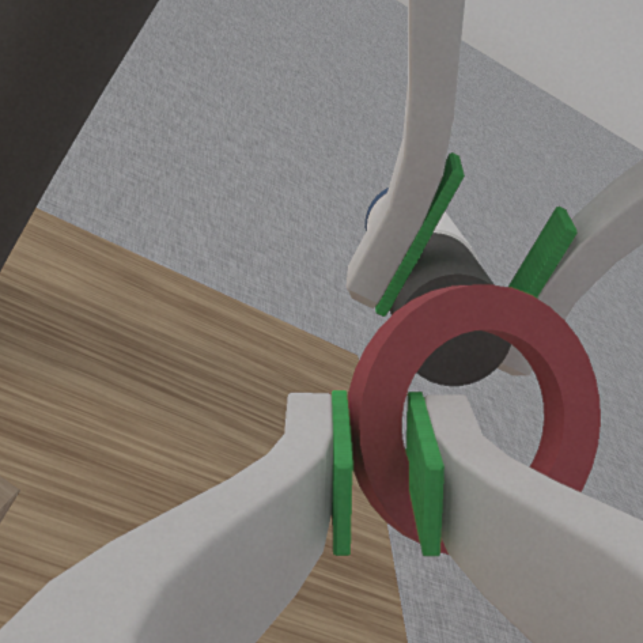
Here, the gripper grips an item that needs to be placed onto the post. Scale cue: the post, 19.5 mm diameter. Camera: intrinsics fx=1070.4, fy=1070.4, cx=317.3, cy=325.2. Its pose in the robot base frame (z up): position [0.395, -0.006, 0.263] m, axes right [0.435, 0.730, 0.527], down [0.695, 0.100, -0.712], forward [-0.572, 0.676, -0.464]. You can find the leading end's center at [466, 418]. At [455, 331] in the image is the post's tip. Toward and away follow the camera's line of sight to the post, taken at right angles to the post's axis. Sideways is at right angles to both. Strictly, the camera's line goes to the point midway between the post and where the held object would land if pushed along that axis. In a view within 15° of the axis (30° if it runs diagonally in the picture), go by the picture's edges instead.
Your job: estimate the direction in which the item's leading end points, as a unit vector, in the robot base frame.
[-0.70, 0.37, -0.61]

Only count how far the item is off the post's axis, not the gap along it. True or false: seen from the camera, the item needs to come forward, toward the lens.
True

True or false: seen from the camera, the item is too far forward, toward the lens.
False

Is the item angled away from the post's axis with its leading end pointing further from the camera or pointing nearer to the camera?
Further

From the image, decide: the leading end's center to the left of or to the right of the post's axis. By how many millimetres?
4 mm left

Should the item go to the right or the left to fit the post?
It should go to the right.

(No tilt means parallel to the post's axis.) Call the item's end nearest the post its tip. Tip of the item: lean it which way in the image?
Right

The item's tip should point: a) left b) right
b
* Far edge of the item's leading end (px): [519, 531]
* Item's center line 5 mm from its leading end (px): [483, 421]
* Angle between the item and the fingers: 25°
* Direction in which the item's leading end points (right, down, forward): [-0.36, -0.01, 0.93]
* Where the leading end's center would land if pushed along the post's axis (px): [453, 383]
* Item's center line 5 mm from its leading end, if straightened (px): [471, 429]
